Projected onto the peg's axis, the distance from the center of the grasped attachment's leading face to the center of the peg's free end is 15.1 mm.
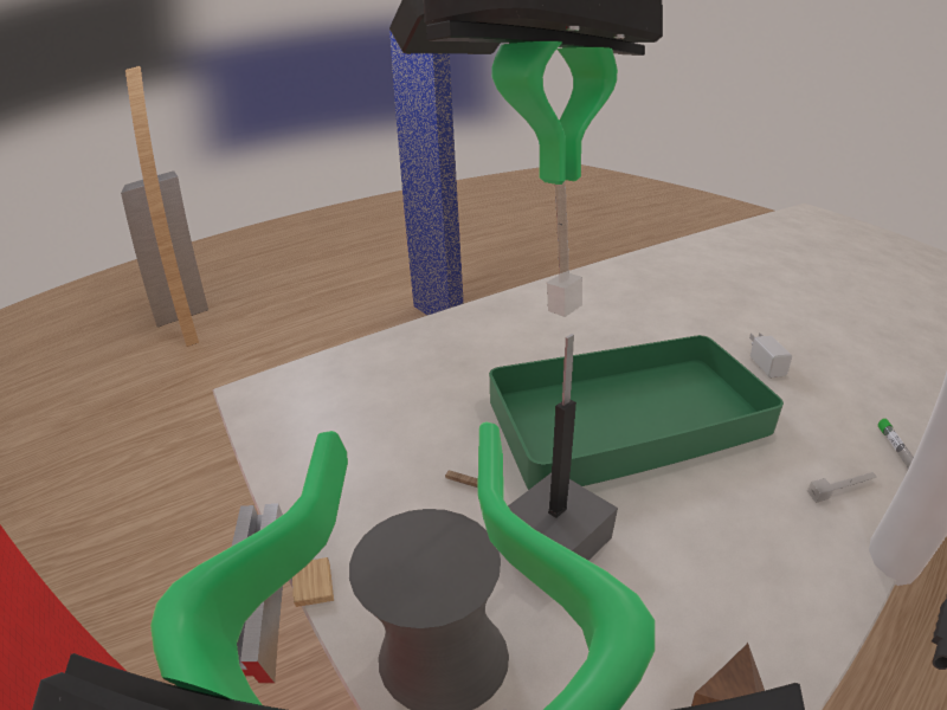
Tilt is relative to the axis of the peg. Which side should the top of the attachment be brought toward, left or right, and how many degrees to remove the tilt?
Right, 3.2°
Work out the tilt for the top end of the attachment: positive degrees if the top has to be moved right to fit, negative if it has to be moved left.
+3.2°
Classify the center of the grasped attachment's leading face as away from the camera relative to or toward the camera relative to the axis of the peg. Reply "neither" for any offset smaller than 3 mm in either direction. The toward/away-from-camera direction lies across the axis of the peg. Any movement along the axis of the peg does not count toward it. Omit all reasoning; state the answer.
neither
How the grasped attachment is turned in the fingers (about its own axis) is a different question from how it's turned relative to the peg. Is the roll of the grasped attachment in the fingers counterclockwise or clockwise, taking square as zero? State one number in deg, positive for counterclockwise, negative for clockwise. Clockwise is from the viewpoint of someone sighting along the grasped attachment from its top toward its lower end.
0.0
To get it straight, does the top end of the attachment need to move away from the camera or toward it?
Away
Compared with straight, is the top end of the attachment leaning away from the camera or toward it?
Toward
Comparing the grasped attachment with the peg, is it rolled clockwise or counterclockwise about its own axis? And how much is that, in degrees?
1.6 degrees counterclockwise
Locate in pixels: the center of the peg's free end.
(569,335)
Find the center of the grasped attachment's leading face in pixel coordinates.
(565,308)
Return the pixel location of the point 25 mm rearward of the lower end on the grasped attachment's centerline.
(563,262)
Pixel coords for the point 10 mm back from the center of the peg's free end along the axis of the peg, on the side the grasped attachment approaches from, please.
(570,318)
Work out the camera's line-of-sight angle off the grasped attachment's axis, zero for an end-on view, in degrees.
60.4
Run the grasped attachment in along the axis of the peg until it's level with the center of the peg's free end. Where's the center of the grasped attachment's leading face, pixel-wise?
(564,334)
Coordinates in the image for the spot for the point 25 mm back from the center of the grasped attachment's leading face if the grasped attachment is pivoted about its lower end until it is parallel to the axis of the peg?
(566,261)
